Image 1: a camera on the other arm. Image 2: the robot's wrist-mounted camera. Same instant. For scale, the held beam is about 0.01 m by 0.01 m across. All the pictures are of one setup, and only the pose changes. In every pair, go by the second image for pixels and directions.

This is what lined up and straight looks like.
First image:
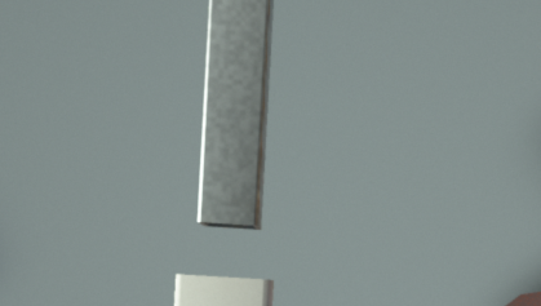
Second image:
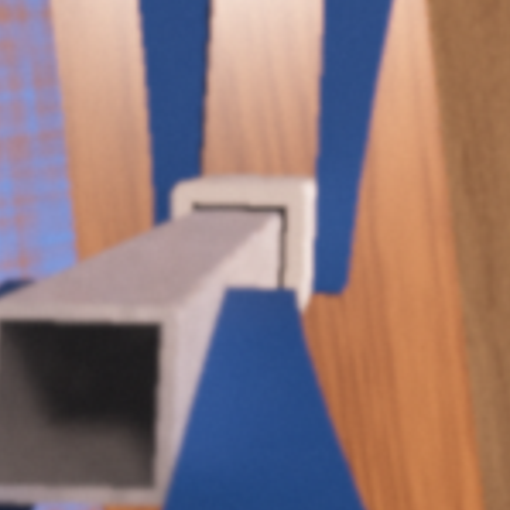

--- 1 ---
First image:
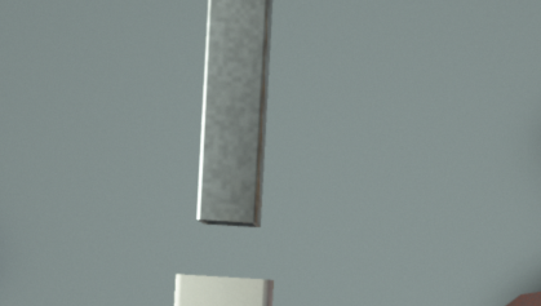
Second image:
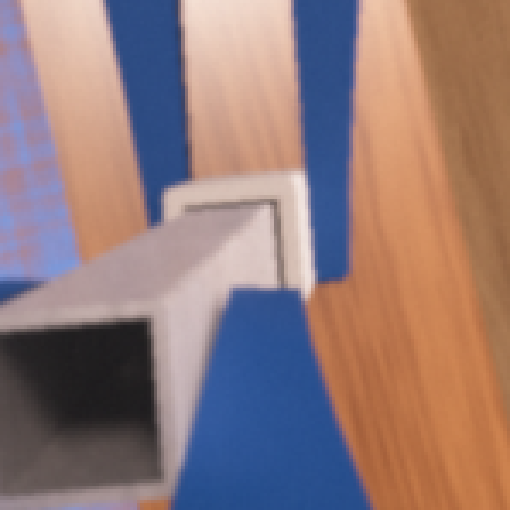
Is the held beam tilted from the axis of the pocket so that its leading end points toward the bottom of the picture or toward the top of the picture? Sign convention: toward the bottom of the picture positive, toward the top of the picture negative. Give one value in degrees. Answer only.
0

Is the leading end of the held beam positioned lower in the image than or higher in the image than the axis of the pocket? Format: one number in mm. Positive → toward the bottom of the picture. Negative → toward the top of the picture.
0

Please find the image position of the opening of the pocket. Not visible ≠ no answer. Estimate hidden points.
(234, 249)

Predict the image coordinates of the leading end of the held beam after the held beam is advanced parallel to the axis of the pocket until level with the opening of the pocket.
(235, 248)

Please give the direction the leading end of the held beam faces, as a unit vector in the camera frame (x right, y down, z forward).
[-0.06, 0.08, 1.00]

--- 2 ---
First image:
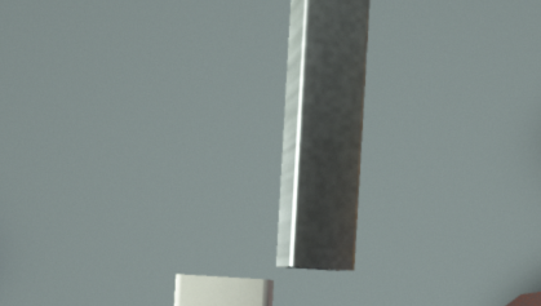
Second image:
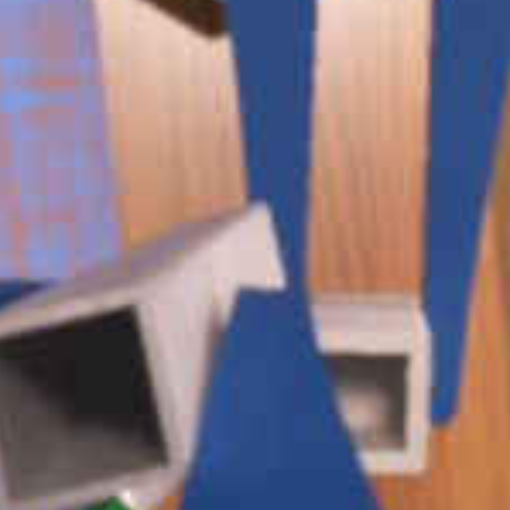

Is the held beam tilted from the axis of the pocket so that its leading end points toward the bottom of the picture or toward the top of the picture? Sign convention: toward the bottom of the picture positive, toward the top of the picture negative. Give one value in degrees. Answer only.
0

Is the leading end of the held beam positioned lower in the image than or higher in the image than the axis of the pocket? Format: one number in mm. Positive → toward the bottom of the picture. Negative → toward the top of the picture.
-16

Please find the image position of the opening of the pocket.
(359, 401)

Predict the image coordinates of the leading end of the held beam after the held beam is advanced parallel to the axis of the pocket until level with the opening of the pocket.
(232, 255)

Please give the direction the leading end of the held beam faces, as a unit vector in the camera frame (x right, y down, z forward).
[-0.06, 0.09, 0.99]

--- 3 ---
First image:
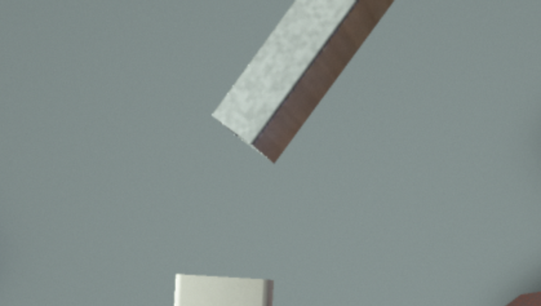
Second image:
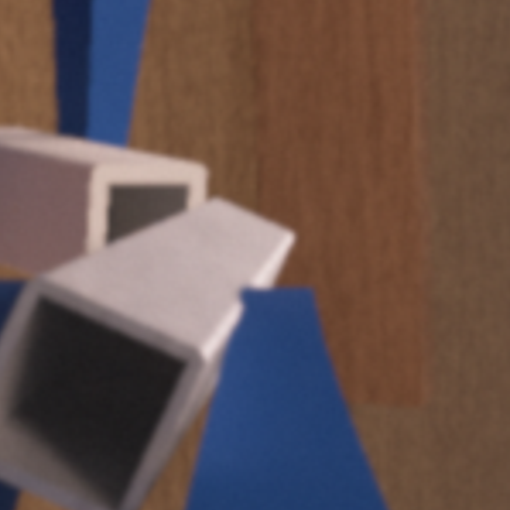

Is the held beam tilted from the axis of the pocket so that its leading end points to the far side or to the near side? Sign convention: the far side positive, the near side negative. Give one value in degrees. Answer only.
33

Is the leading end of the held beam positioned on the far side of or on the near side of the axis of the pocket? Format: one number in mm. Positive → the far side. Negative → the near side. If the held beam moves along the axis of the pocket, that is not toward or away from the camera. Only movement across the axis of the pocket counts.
-1

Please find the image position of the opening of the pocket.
(146, 228)

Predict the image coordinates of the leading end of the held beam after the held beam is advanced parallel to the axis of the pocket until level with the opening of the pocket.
(135, 230)

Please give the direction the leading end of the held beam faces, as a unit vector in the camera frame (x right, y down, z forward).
[-0.06, 0.09, 0.99]
